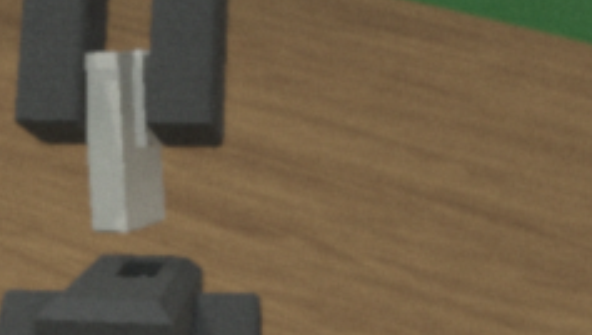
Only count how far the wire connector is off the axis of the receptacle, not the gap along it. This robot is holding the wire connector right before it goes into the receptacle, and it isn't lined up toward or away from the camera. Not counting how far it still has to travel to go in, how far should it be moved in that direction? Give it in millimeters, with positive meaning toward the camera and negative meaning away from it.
+4.2 mm
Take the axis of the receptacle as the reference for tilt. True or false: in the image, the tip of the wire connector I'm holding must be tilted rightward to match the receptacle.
False
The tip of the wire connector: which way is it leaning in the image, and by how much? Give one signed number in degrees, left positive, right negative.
-3°
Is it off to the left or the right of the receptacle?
left
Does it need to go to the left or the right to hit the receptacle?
right
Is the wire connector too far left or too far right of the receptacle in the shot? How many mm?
Left, 1.4 mm
